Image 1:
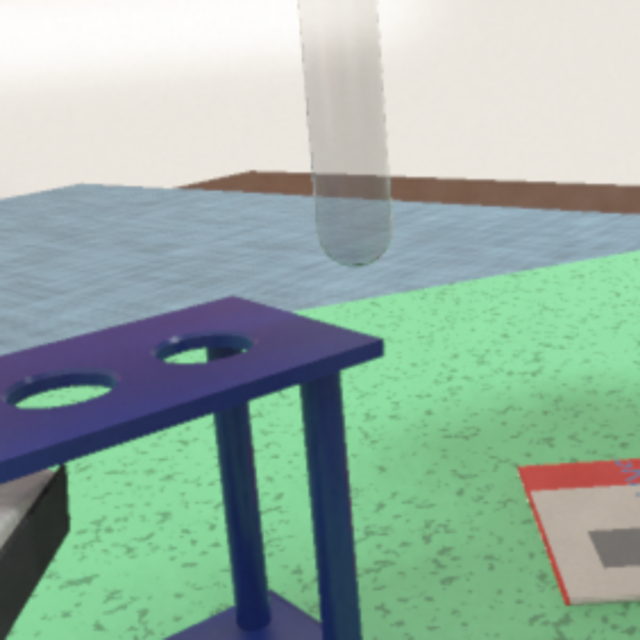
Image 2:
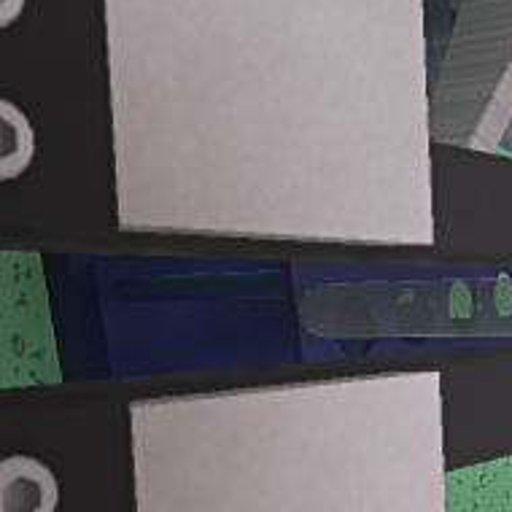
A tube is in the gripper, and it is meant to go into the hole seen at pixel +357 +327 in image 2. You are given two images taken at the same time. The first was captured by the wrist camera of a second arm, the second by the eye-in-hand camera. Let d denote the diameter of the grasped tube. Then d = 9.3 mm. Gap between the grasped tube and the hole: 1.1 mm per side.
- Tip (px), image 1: x=357, y=265
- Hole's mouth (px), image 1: x=204, y=345
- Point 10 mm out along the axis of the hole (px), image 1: x=195, y=262
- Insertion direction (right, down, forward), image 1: [0.08, 0.97, 0.23]
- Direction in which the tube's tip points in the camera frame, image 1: [0.08, 0.97, 0.23]
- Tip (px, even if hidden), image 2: x=307, y=311
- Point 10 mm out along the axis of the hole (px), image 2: x=401, y=326
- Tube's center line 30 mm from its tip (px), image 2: x=457, y=307
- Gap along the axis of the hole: 6.4 mm
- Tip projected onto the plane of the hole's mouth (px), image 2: x=277, y=312
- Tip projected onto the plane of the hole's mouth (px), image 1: x=361, y=315

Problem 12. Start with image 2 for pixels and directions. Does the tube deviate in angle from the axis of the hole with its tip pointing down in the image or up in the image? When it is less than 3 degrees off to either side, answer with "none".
none

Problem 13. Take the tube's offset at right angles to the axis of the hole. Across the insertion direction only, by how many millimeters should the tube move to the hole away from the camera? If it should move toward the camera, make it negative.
+19.8 mm

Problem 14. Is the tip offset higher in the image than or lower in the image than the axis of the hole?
Higher

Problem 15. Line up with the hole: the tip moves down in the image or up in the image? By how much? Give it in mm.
Down, 3.1 mm

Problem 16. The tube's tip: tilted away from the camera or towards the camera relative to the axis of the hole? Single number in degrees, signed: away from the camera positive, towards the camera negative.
0.0

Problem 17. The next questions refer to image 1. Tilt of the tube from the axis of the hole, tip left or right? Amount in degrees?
0.0 degrees
